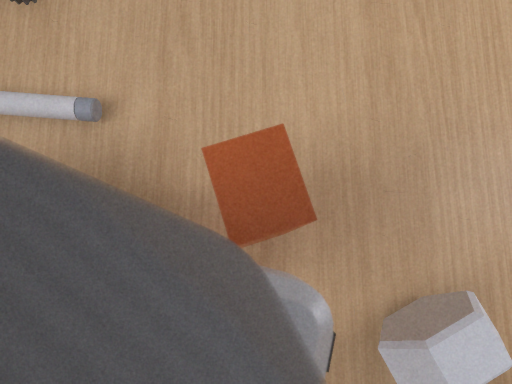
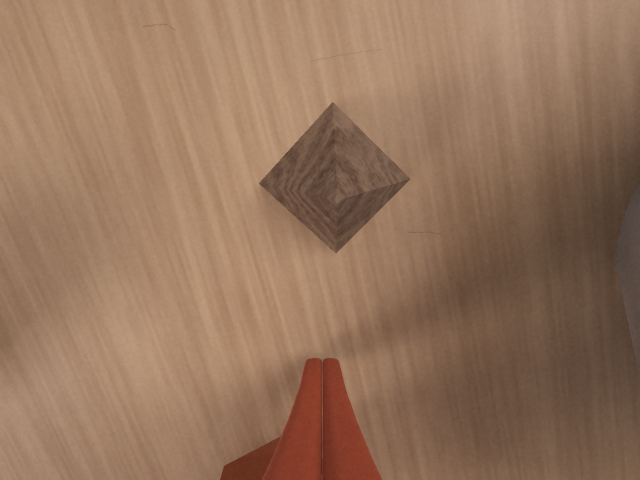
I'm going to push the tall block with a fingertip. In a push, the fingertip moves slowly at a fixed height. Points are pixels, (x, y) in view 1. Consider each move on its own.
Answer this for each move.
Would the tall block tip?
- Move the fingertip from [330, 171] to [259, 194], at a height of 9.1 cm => Yes.
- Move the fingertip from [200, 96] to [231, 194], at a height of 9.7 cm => Yes.
